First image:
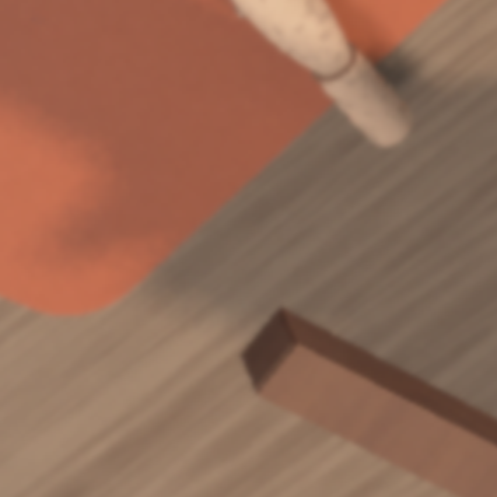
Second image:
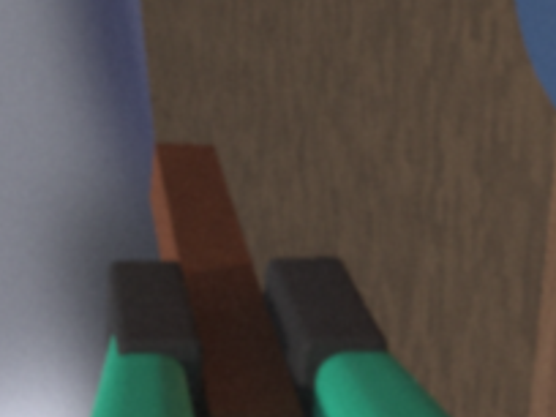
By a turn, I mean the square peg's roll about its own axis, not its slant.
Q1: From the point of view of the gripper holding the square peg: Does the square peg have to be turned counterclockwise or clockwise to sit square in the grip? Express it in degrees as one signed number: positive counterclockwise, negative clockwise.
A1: 3
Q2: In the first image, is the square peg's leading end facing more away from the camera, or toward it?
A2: toward
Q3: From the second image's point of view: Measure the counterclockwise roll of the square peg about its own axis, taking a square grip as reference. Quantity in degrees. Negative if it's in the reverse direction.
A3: -3
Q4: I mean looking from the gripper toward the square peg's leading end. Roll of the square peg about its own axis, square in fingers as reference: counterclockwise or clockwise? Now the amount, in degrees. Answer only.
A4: clockwise, 3°
